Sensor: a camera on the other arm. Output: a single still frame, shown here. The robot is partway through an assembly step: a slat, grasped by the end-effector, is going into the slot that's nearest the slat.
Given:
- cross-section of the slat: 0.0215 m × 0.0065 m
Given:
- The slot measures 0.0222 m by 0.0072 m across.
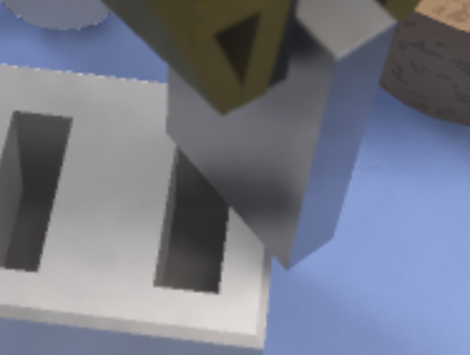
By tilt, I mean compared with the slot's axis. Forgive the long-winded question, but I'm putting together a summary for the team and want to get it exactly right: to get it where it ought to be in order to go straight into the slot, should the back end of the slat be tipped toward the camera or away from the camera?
Away

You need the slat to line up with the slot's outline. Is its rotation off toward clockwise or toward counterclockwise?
It's off toward counterclockwise.

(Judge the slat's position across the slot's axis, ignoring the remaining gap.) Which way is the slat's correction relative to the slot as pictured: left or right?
Left

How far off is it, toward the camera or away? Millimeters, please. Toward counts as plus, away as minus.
-0.9 mm

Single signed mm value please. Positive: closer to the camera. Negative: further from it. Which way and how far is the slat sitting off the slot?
-0.9
